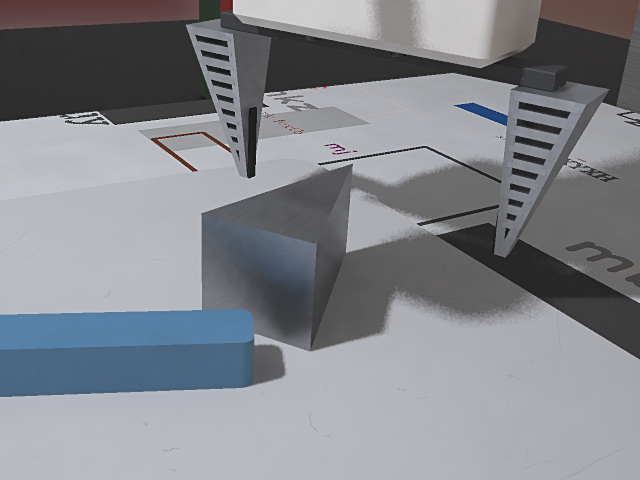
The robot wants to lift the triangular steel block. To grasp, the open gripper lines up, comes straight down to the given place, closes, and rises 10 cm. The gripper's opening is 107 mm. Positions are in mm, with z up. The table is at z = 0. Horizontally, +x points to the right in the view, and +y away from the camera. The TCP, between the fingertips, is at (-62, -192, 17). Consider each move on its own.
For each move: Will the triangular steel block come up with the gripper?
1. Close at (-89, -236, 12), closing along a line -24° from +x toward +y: Yes
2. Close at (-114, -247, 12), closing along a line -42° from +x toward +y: No
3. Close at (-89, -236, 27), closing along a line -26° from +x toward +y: Yes
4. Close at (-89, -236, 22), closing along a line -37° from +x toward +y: Yes
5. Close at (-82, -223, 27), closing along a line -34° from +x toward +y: Yes
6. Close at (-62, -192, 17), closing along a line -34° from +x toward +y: No
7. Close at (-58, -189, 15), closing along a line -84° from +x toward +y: No
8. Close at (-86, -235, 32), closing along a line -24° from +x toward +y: Yes
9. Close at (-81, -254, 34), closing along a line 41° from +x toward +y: No
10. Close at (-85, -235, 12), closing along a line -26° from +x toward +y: Yes
